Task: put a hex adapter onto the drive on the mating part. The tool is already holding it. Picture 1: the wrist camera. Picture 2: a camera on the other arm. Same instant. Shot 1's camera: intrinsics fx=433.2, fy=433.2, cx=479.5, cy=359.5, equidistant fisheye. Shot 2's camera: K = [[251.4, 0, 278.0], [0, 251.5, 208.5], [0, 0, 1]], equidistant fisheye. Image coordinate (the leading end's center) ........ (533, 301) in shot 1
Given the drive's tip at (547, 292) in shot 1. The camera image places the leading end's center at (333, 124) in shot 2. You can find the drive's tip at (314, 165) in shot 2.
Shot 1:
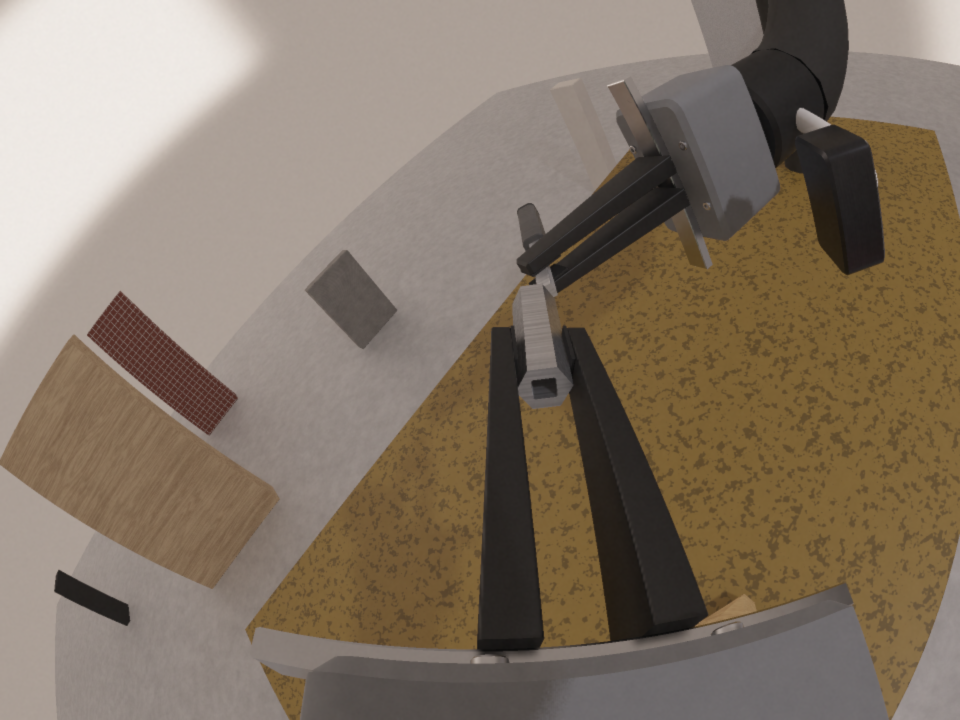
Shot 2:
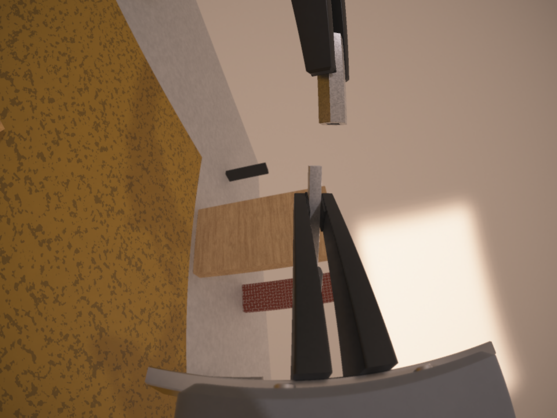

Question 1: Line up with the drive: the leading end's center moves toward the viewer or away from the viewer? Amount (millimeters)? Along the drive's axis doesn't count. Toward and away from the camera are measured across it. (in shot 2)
5 mm toward
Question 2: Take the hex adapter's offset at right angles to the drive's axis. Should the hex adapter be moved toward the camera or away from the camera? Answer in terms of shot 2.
toward the camera
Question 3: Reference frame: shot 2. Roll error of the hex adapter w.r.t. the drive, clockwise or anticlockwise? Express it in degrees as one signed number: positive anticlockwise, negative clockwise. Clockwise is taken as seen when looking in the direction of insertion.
-22
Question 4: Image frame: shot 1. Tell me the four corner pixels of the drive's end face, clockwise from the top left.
(537, 290), (550, 282), (558, 294), (544, 301)
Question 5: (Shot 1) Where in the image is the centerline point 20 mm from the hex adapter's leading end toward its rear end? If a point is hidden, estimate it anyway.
(537, 330)
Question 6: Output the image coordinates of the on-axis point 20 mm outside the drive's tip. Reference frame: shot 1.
(553, 315)
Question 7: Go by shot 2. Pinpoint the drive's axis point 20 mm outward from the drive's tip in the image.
(315, 126)
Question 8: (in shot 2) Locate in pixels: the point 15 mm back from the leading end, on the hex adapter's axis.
(332, 96)
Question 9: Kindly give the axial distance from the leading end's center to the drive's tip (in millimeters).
22
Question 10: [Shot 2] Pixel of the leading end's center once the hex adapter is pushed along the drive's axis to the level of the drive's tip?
(332, 165)
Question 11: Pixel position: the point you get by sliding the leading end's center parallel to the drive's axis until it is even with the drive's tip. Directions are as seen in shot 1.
(529, 277)
